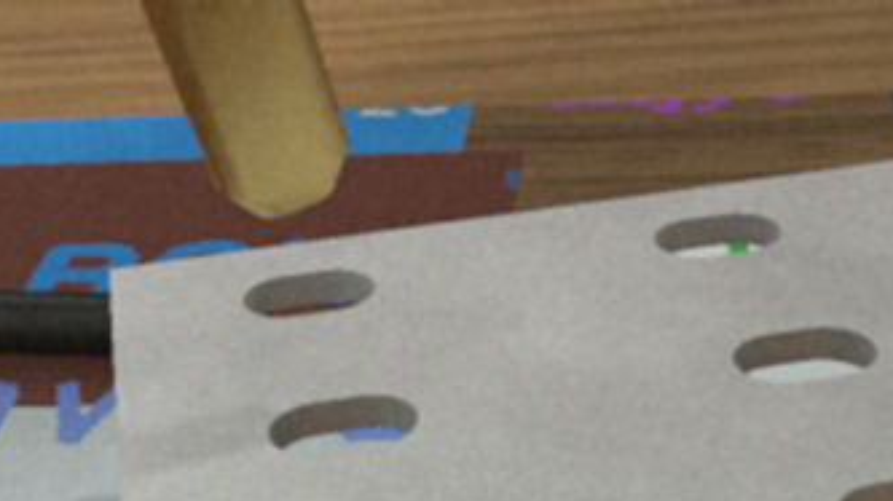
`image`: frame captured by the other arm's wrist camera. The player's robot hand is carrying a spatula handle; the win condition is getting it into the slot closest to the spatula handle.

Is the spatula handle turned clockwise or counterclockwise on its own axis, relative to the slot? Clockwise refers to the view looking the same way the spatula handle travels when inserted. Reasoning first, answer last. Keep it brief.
Across its bottom, its midline runs from [255, 211] to [332, 178]
Matched to the slot, that would run from [254, 207] to [334, 181]
So it's rolled about 10° counterclockwise
Final answer: Counterclockwise
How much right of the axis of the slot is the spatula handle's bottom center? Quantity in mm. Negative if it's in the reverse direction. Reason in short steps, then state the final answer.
Bottom at [294, 194], slot at [343, 424]
Gap along the axis ≈ 26.1 mm
Pushed straight in, it lands at [327, 427]
Its miss has a component of 16.5 px left
Scale that way ≈ 9.35 px/mm
Offset = 16.5 / 9.35 = 1.8 mm
Final answer: -1.8
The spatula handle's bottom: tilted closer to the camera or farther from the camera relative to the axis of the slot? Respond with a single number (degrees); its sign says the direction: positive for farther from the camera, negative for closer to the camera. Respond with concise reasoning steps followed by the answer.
If it were straight, the spatula handle would be seen about 68° from end-on
It's seen about 58° from end-on
Its tail end leans 68 - 58 = 10° closer to the camera, so its bottom points farther from the camera
Final answer: 10
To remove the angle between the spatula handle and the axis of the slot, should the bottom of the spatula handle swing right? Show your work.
Bottom at [294, 194]
10 mm back along its center line: [261, 106]
If it were straight, that would be at [279, 93]
The difference has a component of 19.5 px left
At about 10.68 px/mm, that's 19.5 / 10.68 = 1.8 mm
Its tail end leans asin(1.8 / 10) = 10° that way, so its bottom points right
Final answer: No
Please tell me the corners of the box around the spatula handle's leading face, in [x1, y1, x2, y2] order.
[254, 172, 333, 217]
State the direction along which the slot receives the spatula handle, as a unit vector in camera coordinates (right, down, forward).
[0.06, 0.78, 0.62]
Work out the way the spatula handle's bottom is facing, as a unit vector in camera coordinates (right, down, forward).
[0.21, 0.62, 0.76]
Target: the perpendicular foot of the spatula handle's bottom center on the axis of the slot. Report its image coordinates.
[311, 191]
